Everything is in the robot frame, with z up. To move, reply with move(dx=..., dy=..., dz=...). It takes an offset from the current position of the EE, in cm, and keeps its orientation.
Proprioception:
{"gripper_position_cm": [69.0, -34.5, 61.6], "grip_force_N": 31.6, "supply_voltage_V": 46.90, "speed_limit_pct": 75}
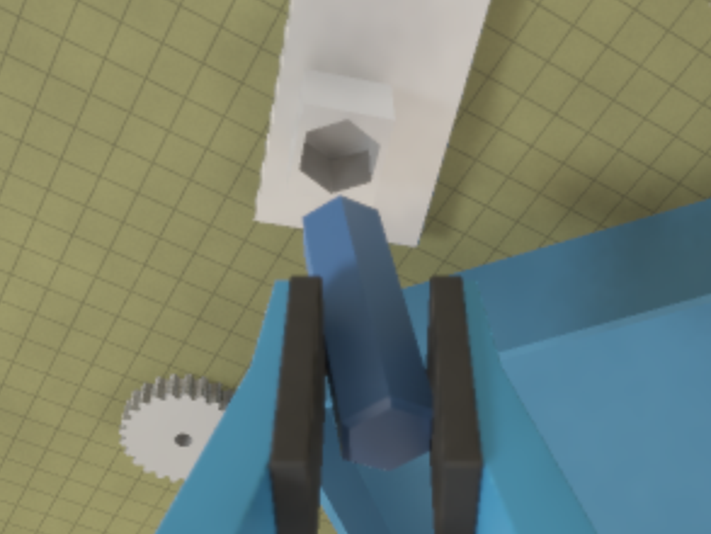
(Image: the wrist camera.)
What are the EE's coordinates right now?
[69.0, -34.5, 61.6]
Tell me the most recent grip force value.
31.6 N
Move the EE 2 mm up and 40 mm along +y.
move(dx=0.0, dy=4.0, dz=0.2)
